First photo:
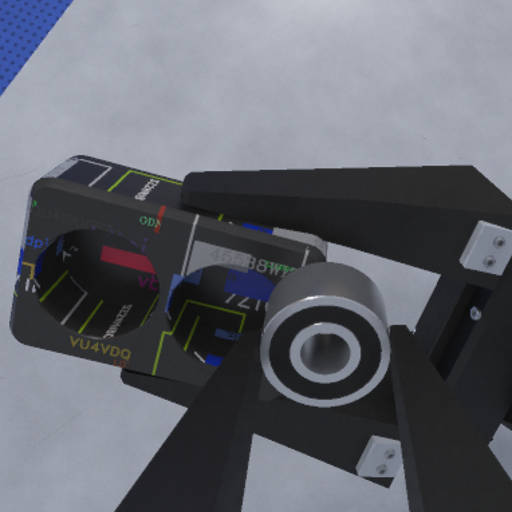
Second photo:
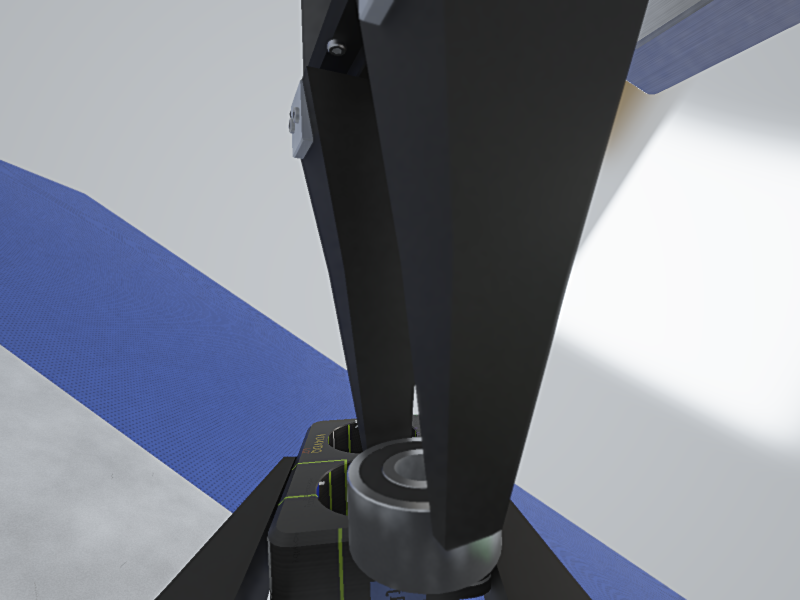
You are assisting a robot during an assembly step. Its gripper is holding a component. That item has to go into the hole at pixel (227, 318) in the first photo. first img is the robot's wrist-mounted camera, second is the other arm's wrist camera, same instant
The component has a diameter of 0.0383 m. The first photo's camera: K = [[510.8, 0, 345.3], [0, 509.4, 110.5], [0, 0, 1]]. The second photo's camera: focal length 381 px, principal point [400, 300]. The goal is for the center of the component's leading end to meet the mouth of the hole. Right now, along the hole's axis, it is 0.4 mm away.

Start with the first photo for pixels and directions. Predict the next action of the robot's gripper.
Shift the component 30.9 mm left and 7.7 mm away from the camera. Then push it straight in.
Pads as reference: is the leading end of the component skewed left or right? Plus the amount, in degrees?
0 deg
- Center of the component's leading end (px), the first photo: [326, 314]
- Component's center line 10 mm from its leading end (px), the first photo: [325, 335]
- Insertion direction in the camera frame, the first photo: [-0.01, -0.27, 0.96]
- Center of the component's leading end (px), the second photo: [424, 534]
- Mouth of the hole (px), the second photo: [376, 481]
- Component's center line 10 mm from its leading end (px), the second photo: [423, 495]
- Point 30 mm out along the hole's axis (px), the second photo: [373, 391]
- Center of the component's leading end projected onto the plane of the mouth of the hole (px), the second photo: [424, 535]
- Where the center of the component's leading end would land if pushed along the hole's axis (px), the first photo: [326, 313]
